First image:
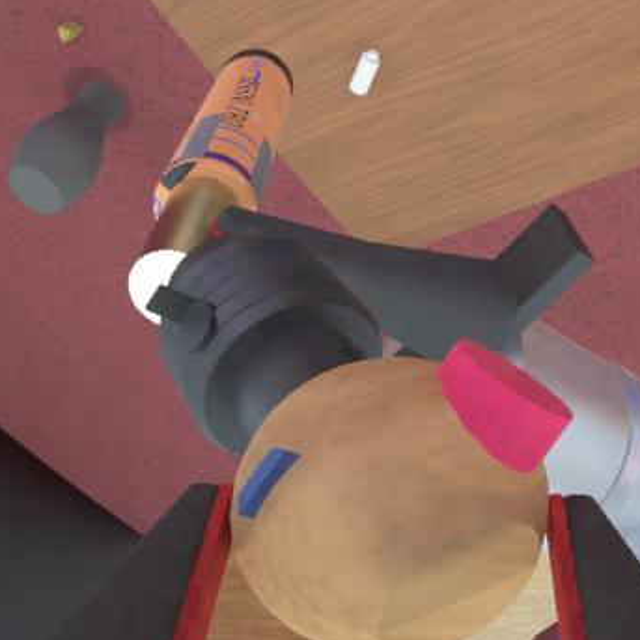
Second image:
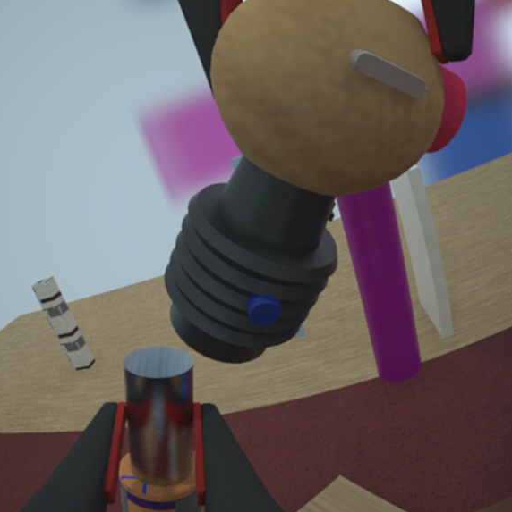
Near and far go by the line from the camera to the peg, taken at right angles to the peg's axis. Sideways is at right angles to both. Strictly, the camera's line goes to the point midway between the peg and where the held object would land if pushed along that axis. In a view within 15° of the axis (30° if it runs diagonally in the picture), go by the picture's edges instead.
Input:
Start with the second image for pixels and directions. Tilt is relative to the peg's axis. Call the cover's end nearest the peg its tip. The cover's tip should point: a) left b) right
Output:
b
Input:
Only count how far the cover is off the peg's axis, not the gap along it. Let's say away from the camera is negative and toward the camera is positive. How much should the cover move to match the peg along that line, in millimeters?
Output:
-5.1 mm
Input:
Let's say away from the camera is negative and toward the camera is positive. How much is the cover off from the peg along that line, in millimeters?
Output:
+5.1 mm
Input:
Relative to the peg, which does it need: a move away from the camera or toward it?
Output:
away
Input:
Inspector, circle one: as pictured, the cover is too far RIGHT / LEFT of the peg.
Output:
Right
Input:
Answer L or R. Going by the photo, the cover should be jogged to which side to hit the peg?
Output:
L
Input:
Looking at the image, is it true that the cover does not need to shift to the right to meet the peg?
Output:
Yes
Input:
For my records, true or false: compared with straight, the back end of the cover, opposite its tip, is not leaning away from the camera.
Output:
True
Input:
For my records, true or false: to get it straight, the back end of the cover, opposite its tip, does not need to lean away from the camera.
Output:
False
